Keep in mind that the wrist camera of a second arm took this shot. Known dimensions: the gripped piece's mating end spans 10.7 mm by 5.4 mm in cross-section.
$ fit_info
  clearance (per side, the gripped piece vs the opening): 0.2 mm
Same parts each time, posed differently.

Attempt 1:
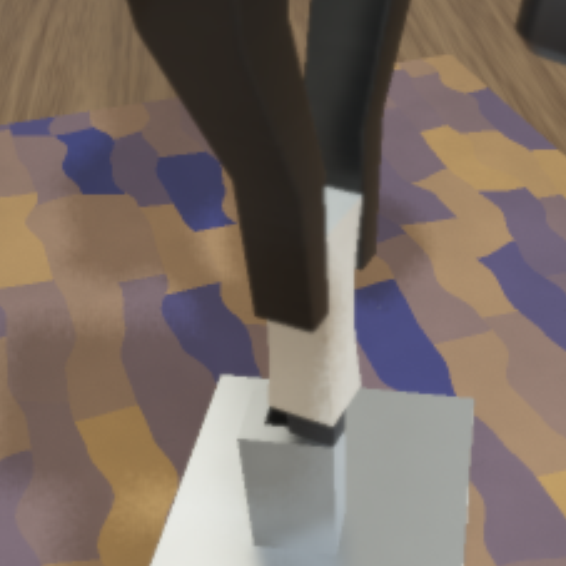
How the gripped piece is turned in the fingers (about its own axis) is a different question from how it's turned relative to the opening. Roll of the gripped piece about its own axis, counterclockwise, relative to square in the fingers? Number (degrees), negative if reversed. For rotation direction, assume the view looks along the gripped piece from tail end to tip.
0

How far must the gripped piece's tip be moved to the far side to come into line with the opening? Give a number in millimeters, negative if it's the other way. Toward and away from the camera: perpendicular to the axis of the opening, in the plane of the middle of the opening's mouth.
5

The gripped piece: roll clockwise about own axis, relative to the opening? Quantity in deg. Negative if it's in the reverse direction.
17

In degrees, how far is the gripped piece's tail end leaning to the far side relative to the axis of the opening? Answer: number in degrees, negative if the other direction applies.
0
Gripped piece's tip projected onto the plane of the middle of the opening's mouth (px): (317, 433)
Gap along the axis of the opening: 0 mm

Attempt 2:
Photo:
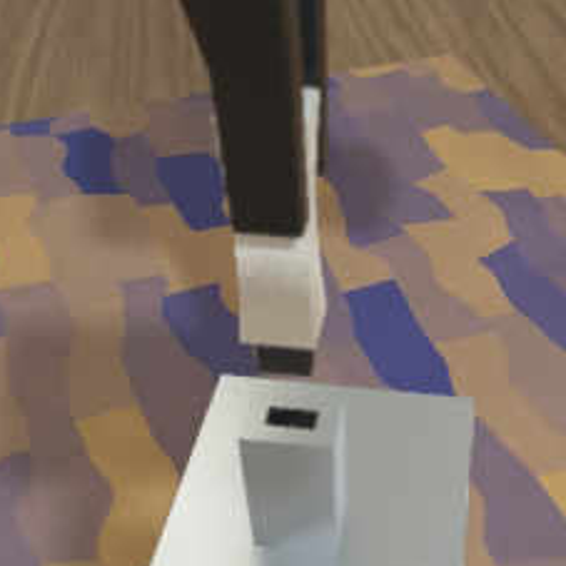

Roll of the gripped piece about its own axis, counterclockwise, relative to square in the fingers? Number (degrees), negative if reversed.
0

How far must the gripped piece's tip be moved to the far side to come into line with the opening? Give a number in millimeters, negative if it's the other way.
0

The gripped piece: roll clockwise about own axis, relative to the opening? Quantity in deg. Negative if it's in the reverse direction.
0

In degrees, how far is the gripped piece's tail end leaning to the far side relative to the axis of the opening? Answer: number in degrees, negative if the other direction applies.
0
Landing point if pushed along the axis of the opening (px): (291, 418)
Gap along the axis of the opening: 15 mm

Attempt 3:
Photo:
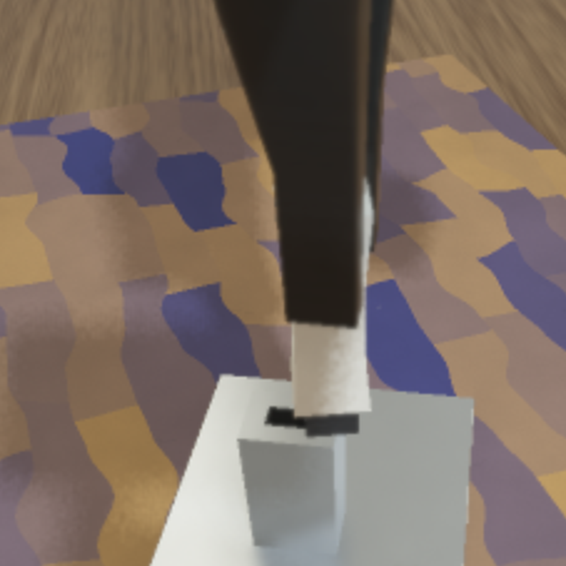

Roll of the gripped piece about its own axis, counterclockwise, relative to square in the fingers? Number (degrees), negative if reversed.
14

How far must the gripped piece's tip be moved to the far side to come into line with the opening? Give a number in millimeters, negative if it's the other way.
10

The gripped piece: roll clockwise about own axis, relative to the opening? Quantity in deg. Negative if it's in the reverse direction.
-14

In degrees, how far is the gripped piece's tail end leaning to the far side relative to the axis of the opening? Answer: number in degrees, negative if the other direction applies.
-3
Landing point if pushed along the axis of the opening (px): (332, 448)
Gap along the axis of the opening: 6 mm

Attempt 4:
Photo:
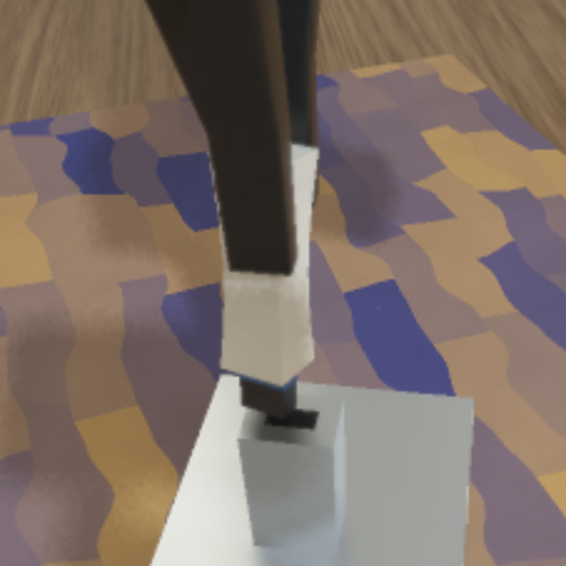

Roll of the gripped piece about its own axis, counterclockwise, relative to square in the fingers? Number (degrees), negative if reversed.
-19

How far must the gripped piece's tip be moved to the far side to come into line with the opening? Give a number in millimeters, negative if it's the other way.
-1

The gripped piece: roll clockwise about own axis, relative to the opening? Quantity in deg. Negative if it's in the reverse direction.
19

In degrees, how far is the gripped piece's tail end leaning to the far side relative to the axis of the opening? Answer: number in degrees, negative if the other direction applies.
11
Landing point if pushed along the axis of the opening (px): (269, 416)
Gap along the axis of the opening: 3 mm

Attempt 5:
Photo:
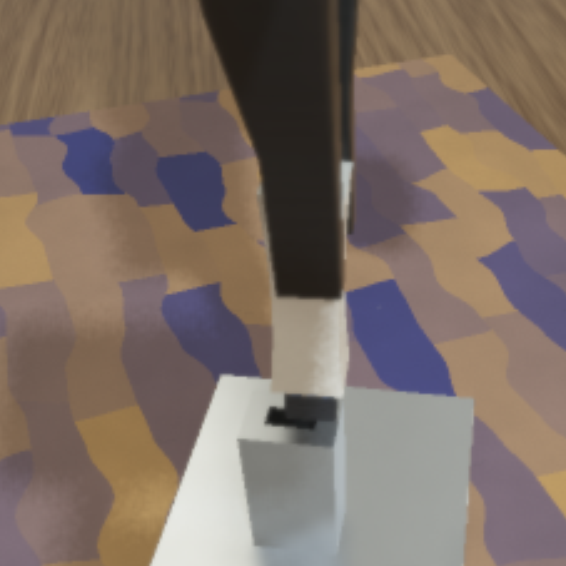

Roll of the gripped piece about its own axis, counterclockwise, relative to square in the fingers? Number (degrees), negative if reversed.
0

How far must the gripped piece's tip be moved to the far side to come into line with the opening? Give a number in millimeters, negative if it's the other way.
1

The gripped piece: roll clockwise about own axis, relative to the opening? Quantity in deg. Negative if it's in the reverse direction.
-3

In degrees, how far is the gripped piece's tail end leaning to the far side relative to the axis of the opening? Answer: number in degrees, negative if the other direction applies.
1
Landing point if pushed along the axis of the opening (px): (312, 419)
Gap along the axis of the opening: 2 mm

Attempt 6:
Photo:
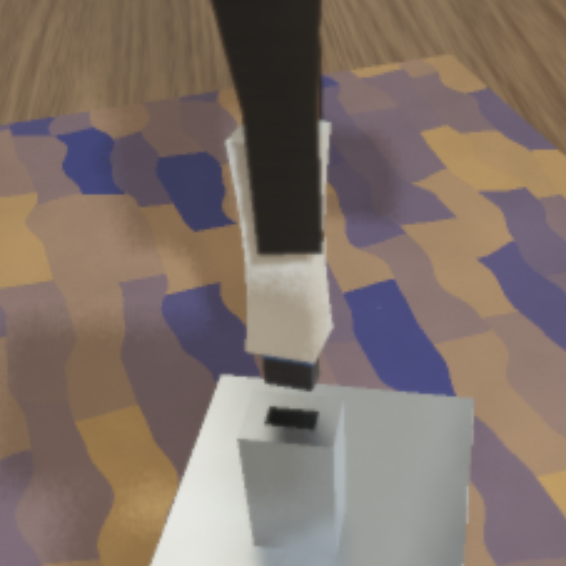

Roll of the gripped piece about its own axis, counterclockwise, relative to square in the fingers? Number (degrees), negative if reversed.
-16

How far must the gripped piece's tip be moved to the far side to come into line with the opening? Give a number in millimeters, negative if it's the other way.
-5

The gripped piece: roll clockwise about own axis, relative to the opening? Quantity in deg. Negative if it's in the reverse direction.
7

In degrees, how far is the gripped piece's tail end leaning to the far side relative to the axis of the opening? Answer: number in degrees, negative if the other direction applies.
5
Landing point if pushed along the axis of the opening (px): (293, 400)
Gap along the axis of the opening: 6 mm
